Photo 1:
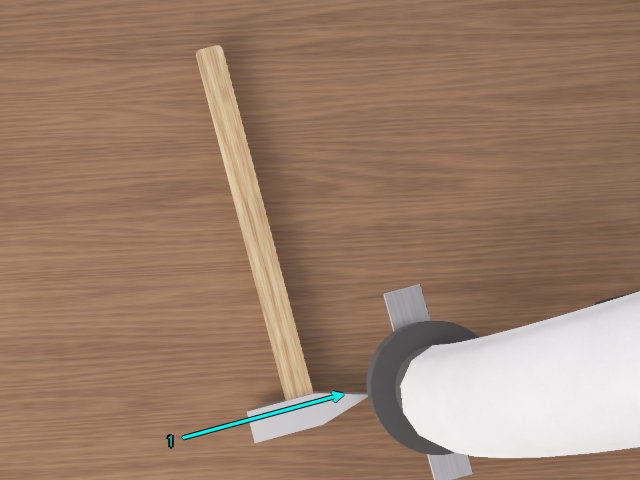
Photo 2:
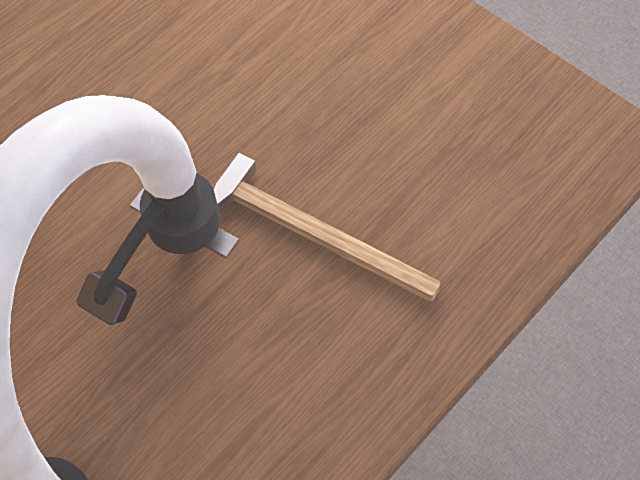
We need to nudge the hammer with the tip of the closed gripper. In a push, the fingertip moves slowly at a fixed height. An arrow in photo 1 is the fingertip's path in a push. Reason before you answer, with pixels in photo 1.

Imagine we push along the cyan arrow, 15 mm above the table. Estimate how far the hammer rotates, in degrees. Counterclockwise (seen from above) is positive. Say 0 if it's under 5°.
Center of mass: [291, 380]
Path: [183, 437] to [341, 394]
Looking along the push, its line passes 17 mm right of the center of mass.
Pushing on the right turns it counterclockwise.
Answer: 30
